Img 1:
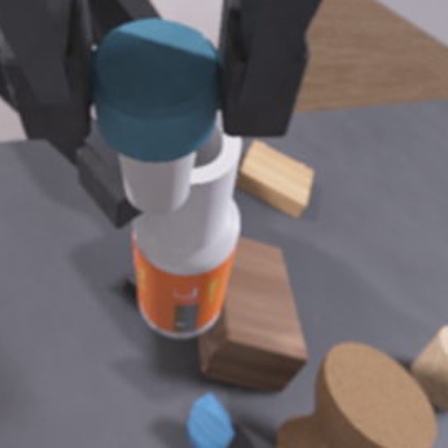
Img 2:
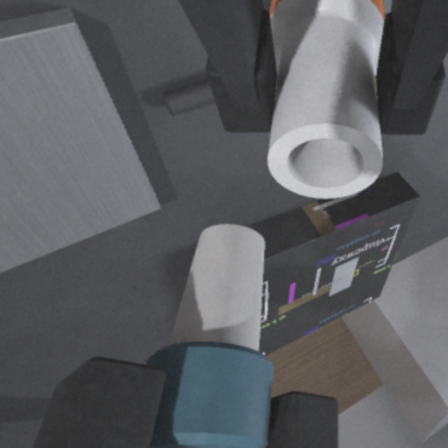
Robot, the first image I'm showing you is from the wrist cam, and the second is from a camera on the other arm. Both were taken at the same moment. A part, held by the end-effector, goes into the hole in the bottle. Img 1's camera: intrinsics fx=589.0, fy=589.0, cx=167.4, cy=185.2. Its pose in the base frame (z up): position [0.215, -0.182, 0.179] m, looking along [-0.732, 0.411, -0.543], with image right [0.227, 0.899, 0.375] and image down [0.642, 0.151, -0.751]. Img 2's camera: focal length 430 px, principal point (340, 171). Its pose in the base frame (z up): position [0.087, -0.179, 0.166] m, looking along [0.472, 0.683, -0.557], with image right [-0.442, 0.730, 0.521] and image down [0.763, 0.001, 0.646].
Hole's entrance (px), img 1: (191, 141)
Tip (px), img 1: (157, 186)
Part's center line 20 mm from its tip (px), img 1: (156, 114)
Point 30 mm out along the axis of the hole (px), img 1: (199, 31)
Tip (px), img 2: (232, 241)
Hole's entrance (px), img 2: (325, 164)
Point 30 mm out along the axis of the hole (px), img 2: (323, 342)
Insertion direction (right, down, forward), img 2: [-0.01, -0.78, 0.63]
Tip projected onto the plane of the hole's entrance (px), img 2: (240, 194)
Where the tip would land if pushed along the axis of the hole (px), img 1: (157, 214)
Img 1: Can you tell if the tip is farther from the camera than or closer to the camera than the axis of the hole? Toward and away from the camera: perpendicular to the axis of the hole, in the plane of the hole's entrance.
Closer
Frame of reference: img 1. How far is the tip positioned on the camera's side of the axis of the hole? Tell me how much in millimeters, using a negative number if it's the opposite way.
17.2
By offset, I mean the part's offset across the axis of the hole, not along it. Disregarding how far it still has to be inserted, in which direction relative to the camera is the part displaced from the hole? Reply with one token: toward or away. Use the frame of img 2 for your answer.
away
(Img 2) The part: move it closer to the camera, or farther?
Closer
